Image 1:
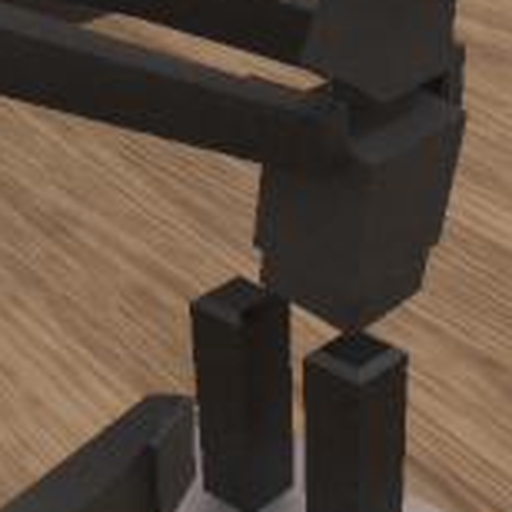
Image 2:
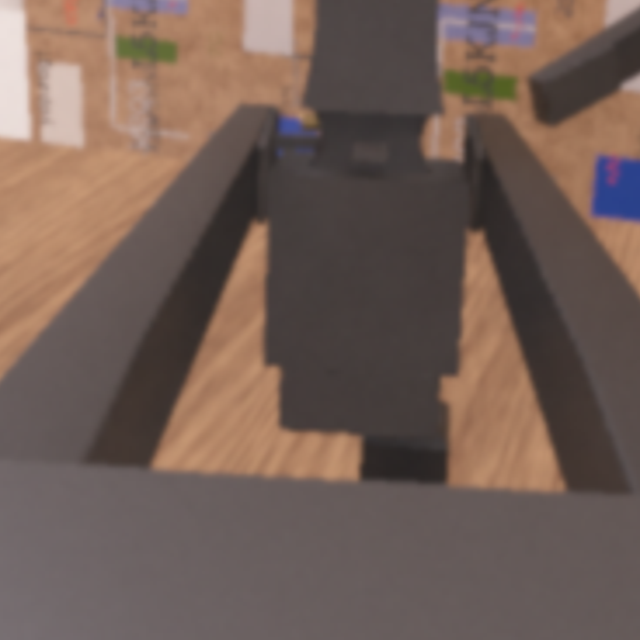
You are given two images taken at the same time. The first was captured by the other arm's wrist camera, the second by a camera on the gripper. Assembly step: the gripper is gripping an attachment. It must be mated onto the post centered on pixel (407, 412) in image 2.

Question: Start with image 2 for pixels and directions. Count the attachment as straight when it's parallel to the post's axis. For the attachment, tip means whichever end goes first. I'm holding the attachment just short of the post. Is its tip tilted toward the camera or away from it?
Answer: Toward the camera.
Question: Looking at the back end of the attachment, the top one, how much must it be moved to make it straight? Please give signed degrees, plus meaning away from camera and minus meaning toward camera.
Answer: -9.9°
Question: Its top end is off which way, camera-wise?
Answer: Away from the camera.
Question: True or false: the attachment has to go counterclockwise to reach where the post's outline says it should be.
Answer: False.
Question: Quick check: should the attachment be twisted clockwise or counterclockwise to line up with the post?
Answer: clockwise
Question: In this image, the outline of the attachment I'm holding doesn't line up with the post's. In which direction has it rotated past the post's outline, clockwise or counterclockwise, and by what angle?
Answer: Counterclockwise, 3.0°.
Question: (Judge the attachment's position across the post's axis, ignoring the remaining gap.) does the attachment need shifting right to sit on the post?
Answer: yes
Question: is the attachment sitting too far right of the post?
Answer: no
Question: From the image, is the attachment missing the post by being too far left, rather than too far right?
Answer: Yes
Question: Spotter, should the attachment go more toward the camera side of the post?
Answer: No
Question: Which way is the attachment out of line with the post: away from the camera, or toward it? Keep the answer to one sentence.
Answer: It is out of line toward the camera.
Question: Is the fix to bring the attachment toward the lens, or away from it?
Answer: Away from the lens, 10.4 mm.
